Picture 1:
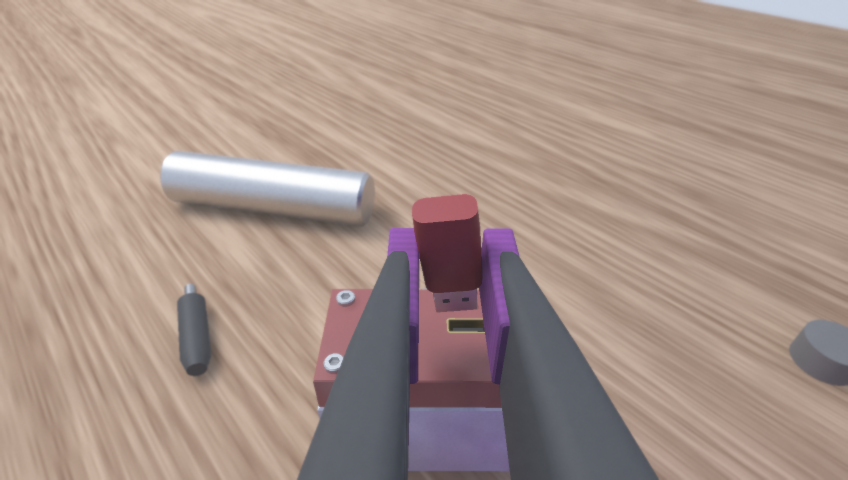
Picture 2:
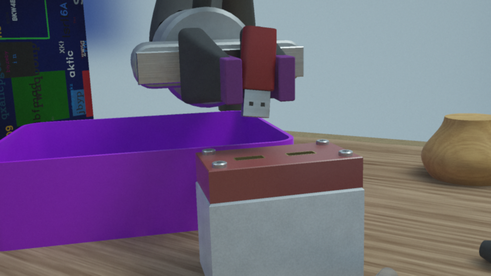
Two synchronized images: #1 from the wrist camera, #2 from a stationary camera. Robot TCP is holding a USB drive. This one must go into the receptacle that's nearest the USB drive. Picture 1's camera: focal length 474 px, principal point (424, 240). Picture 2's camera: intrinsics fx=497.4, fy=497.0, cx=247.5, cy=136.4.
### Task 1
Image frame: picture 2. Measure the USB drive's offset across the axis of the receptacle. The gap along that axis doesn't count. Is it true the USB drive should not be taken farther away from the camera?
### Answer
Yes
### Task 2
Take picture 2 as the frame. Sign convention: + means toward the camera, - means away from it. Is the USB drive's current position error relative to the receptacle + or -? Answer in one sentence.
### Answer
The error is -.
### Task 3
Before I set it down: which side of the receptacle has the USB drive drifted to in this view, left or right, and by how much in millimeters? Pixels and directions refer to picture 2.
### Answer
Right, 3.1 millimeters
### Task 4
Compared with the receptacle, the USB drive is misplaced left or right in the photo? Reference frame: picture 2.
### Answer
Right
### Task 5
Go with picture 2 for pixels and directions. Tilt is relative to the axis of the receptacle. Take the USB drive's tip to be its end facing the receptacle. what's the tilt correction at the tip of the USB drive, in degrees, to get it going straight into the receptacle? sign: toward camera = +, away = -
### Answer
-11°
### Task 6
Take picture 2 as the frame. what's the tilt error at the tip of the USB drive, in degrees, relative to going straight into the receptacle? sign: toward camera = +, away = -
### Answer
+11°
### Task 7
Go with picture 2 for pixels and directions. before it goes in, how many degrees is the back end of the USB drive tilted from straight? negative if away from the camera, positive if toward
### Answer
-11°
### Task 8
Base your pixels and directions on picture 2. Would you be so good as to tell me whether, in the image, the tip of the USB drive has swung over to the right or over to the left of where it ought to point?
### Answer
It has swung 5° over to the left.
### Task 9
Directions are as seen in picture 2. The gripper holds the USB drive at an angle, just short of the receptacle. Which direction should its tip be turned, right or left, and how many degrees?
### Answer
Right, 5 degrees
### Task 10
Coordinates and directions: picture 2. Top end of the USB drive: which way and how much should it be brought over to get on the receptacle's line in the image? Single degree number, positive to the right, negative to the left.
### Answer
-5°
